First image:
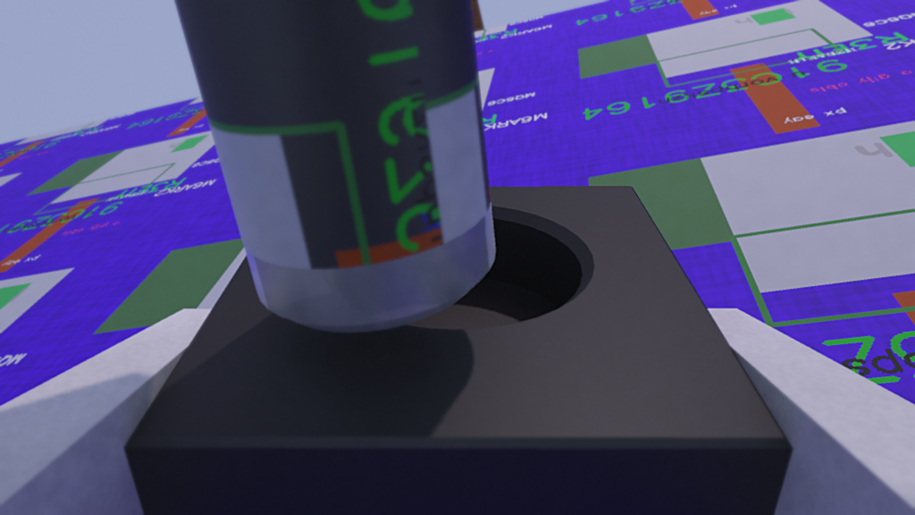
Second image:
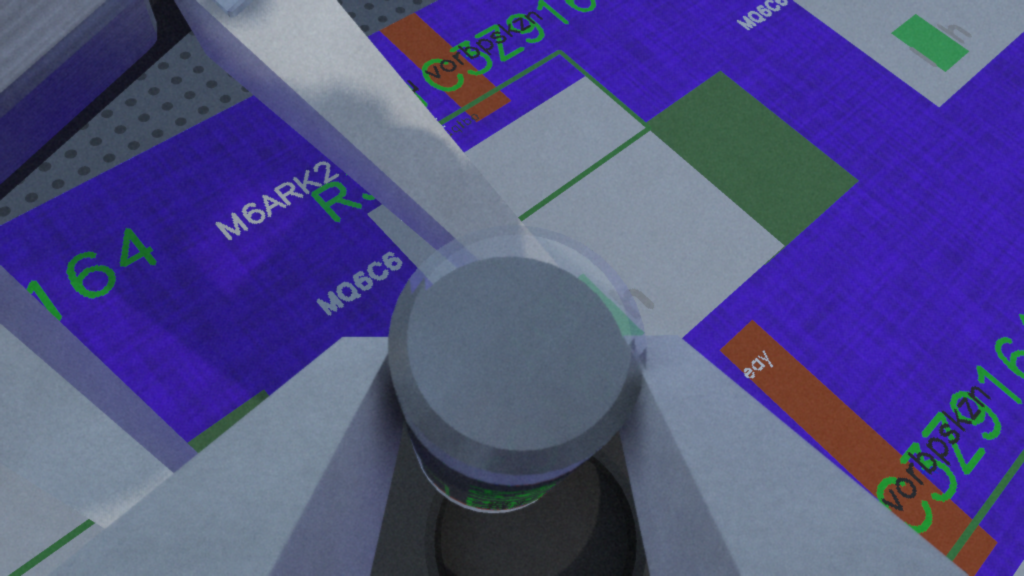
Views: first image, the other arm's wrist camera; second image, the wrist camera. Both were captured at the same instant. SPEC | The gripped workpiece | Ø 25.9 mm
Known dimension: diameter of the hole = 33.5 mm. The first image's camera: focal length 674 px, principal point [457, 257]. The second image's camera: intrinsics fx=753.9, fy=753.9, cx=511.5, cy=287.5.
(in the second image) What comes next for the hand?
Swing the gripped workpiece's back end 5° left and 4° down in the image, pivoting on its leading end. Move the gripped workpiece 6.8 mm right and 16.9 mm down in the image. Then guide it straight in.
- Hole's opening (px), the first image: [457, 255]
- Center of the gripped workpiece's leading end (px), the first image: [380, 277]
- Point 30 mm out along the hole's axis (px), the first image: [456, 23]
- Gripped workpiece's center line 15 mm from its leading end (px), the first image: [355, 146]
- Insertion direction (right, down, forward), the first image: [0.01, 0.89, 0.45]
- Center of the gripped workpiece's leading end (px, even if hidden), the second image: [493, 431]
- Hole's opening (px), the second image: [535, 539]
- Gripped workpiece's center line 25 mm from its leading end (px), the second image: [502, 398]
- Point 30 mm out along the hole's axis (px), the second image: [541, 549]
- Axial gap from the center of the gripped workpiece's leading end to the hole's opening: 5.5 mm
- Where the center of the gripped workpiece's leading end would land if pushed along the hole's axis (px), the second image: [494, 434]
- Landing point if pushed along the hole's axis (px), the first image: [383, 320]
